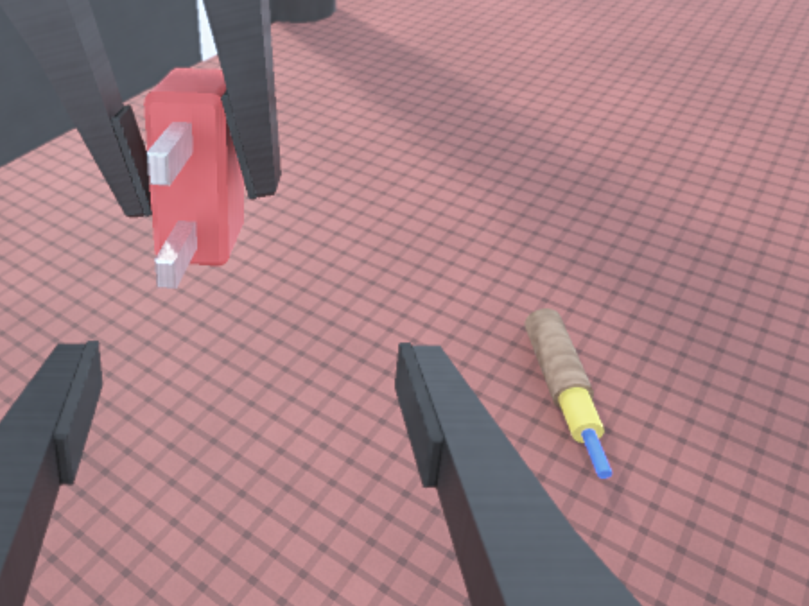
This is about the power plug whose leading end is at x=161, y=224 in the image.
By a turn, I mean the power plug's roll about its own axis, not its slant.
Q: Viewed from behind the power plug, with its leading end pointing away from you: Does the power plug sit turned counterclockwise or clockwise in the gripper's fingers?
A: Counterclockwise
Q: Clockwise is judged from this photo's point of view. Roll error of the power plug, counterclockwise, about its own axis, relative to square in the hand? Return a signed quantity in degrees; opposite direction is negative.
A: -14
